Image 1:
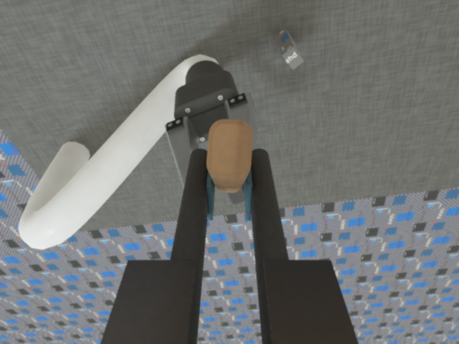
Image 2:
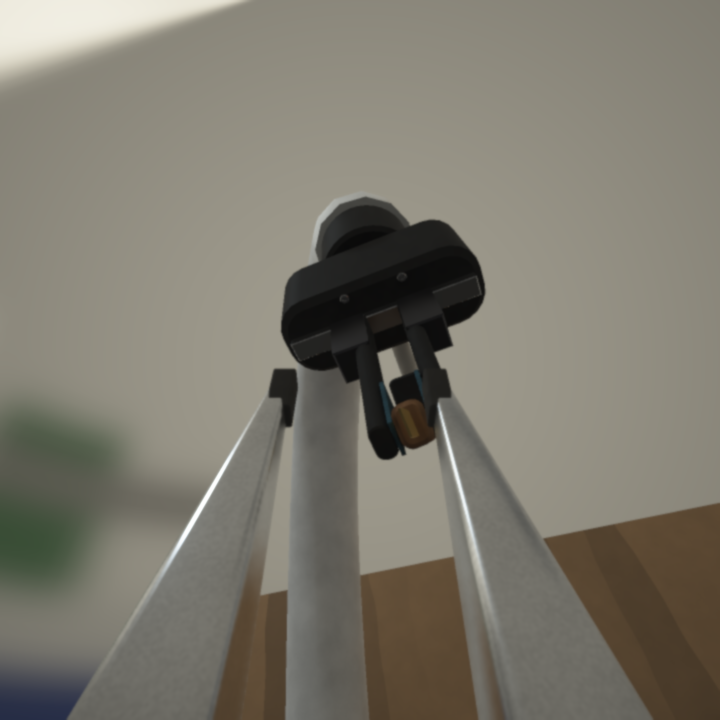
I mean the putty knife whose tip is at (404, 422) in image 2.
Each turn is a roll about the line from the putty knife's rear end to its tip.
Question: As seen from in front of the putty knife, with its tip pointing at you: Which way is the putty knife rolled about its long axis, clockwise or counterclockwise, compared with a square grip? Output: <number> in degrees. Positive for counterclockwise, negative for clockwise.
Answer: 4
